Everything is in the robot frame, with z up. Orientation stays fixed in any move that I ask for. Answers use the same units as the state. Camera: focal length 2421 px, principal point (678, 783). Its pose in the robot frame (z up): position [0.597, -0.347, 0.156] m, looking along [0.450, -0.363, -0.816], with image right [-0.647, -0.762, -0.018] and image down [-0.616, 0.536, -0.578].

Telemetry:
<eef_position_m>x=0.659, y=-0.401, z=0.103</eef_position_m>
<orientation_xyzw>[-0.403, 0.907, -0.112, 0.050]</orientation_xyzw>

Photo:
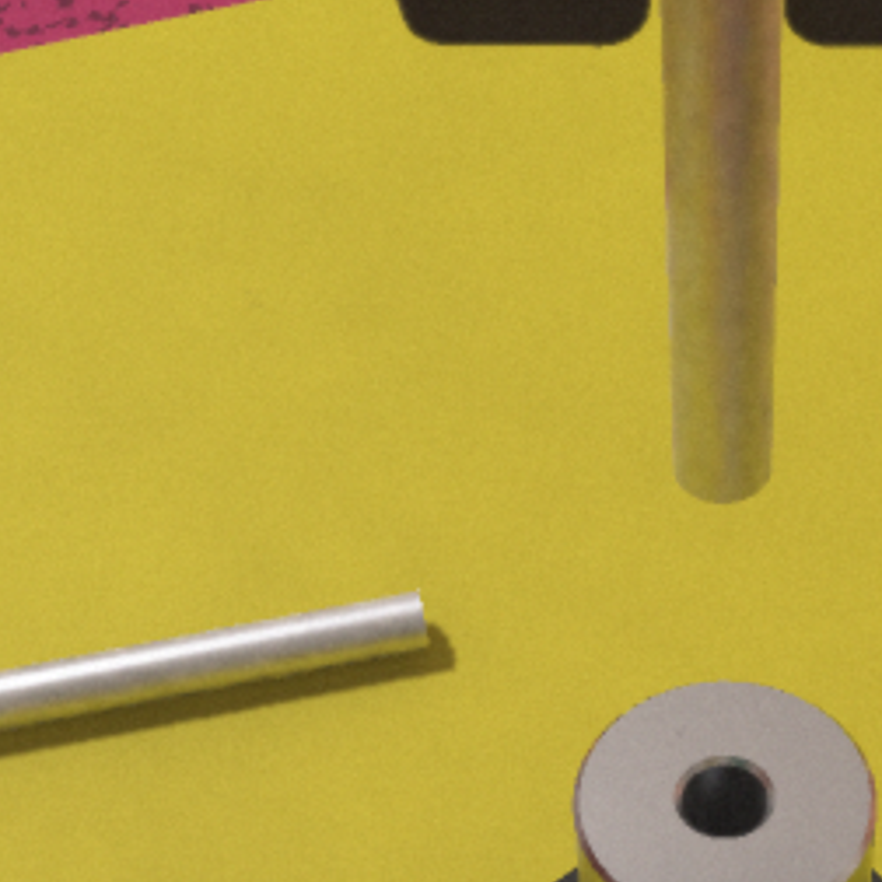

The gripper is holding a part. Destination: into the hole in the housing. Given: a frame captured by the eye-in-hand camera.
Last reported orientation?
[-0.403, 0.907, -0.112, 0.050]
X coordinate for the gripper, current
0.659
